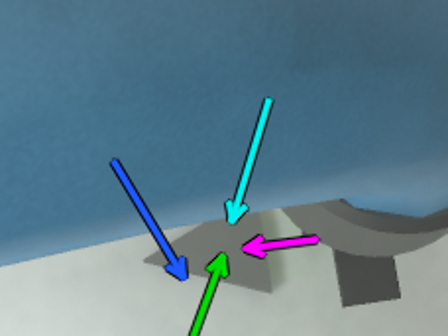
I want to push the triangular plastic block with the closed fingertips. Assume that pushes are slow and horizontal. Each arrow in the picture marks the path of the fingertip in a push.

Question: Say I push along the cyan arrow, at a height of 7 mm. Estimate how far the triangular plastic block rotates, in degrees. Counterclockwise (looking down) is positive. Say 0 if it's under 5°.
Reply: -19
